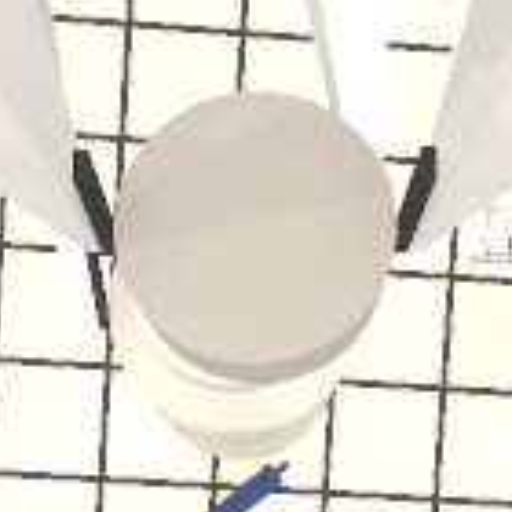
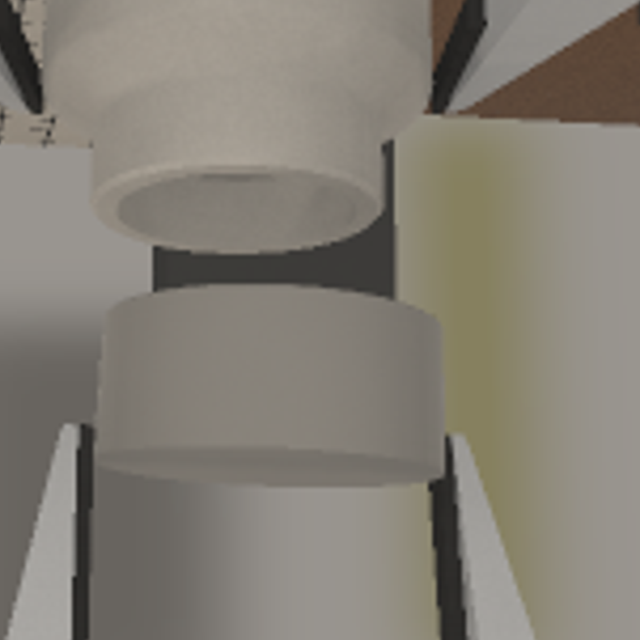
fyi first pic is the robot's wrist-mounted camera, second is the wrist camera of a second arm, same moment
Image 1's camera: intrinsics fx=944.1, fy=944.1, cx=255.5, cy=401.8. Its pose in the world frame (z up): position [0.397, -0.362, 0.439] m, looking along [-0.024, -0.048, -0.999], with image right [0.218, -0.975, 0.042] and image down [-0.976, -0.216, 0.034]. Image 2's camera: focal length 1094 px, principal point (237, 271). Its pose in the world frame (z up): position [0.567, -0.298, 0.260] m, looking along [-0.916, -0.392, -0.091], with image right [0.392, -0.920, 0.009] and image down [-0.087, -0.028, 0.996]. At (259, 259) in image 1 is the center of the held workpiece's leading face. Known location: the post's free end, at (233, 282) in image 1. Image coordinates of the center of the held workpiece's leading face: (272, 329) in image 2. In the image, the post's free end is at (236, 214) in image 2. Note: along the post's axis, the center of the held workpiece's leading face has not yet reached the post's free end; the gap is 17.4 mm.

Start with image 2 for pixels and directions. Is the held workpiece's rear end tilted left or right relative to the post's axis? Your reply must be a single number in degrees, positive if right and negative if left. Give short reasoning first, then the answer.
Leading end at (272, 329)
20 mm back along its center line: (268, 465)
If it were straight, that would be at (273, 466)
The difference has a component of 5.5 px left
At about 7.01 px/mm, that's 5.5 / 7.01 = 0.8 mm
Its rear end leans asin(0.8 / 20) = 2° that way, so its leading end points right
Final answer: -2
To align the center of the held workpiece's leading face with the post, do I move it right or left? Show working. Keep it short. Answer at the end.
Leading end at (272, 329), post at (236, 214)
Gap along the axis ≈ 17.4 mm
Pushed straight on, it lands at (272, 217)
Its miss has a component of 35.3 px right
Scale that way ≈ 6.61 px/mm
Offset = 35.3 / 6.61 = 5.3 mm
Final answer: Left
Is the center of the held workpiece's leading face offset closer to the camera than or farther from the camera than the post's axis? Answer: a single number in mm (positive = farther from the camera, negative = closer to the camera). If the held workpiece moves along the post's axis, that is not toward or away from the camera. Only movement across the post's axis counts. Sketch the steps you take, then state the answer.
Image 2: leading end at (272, 329), post at (236, 214)
Image 1: leading end at (259, 259), post at (233, 282)
Let g be the gap along the axis, d the offset away from image 2's camera, and s the offset to the right in image 2
s ≈ 5.3 mm
In image 2 it looks 16.8 mm out along the axis: 0.95 g + 0.31 d - 0.01 s = 16.8
In image 1 it looks 4.0 mm out along the axis: 0.26 g - 0.96 d + 0.1 s = 4.0
Solving: g = 17.4 mm, d = 1.1 mm
Final answer: 1.1
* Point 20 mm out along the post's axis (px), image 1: (231, 255)
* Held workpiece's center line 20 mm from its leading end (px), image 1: (254, 225)
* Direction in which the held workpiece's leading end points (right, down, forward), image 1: [0.04, 0.15, 0.99]
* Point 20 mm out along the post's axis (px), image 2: (236, 345)
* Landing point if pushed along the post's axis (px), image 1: (259, 282)
